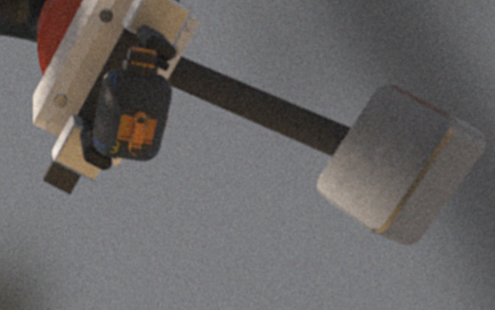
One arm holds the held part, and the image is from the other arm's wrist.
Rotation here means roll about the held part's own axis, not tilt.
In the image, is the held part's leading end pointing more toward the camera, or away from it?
toward

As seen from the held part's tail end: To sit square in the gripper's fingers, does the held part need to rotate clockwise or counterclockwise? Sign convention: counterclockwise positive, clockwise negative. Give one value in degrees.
19

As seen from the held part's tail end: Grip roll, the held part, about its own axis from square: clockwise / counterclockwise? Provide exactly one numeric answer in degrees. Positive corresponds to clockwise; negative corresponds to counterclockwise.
19

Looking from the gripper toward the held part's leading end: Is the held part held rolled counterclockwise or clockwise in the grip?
clockwise
